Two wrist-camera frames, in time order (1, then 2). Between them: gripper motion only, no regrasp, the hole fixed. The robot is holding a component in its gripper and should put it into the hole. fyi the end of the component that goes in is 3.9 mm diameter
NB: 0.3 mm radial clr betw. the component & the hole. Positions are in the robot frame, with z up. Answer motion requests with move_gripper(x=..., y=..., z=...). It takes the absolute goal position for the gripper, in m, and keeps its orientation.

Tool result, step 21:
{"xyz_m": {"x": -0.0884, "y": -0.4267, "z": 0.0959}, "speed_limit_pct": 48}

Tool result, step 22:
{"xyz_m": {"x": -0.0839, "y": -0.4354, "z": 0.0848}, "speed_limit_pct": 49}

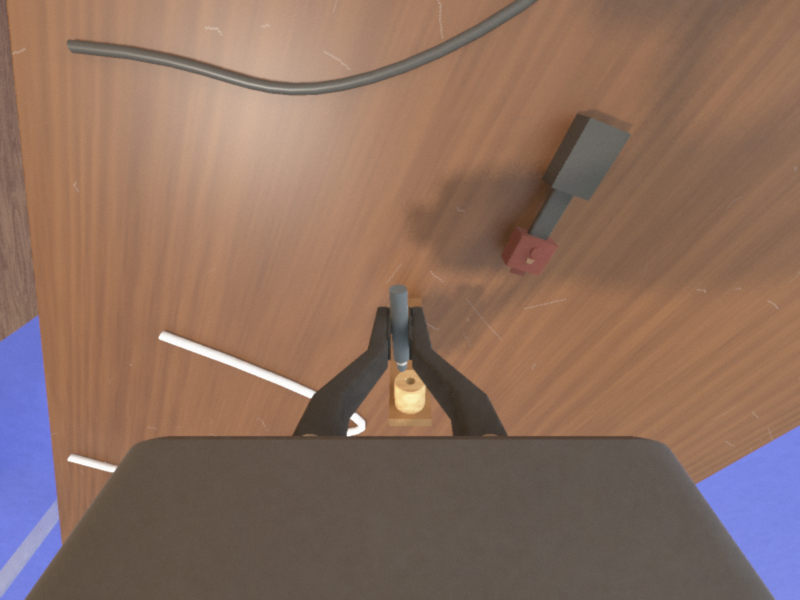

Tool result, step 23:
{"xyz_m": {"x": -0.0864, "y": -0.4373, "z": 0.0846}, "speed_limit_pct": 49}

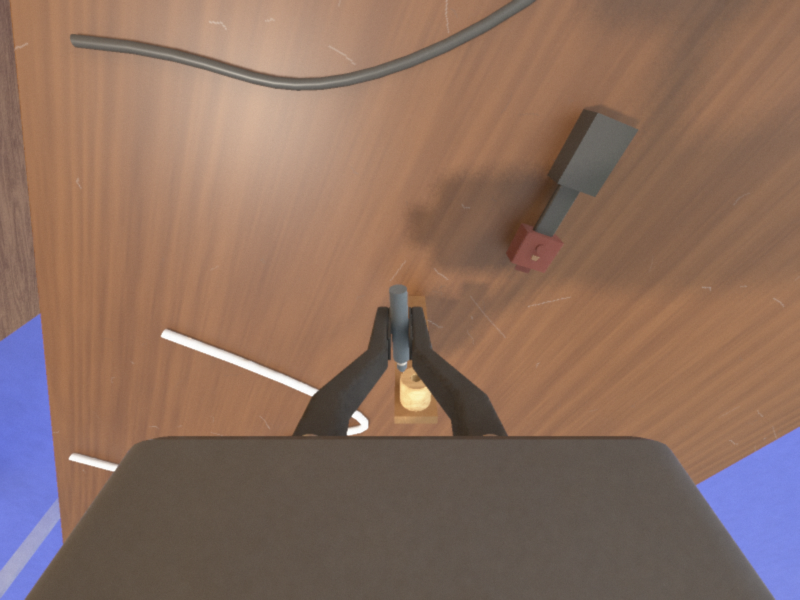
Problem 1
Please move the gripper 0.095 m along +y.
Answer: move_gripper(x=-0.0864, y=-0.3423, z=0.0846)
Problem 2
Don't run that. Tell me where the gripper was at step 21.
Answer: {"x": -0.0884, "y": -0.4267, "z": 0.0959}
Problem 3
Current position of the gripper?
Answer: {"x": -0.0864, "y": -0.4373, "z": 0.0846}
